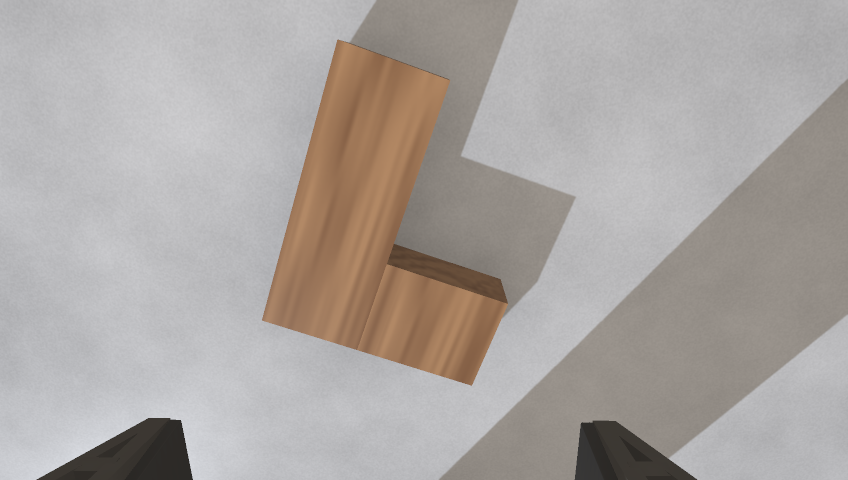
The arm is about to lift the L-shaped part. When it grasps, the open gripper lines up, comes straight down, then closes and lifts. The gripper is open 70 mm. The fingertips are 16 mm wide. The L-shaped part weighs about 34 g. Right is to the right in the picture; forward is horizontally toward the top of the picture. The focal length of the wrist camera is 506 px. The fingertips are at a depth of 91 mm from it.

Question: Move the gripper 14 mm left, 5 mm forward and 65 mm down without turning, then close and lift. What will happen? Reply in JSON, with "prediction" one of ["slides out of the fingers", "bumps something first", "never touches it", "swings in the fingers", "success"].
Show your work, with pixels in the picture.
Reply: Open fingertips: (241, 283) and (474, 283)
Their height above the table: 7 mm
Way in: a finger hits the L-shaped part at (479, 293).
Answer: {"prediction": "bumps something first"}
